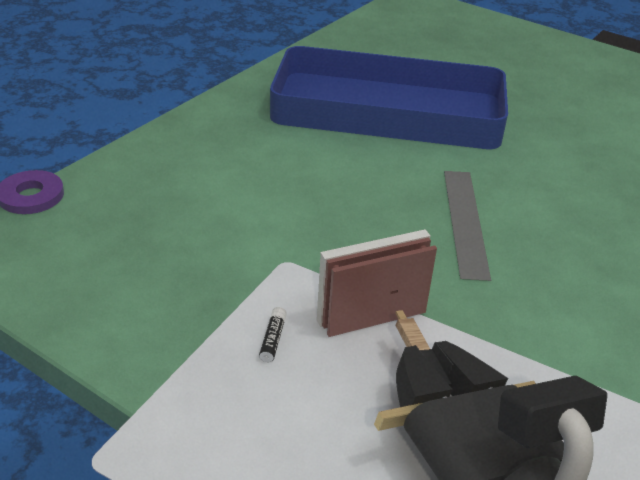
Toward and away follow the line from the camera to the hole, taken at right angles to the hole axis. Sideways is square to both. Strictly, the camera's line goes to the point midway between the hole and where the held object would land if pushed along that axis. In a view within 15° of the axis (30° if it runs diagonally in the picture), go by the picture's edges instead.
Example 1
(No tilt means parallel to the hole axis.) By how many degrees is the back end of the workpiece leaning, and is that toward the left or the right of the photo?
5°, toward the left.

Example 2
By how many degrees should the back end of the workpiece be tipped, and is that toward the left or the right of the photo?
5°, toward the right.

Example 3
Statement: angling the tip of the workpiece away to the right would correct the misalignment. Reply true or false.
false

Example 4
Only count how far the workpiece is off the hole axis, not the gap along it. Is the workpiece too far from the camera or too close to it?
Too close to the camera, by 3.3 mm.

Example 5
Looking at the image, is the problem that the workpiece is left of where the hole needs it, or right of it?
It's left of it.

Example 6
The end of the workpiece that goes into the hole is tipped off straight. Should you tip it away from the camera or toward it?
away
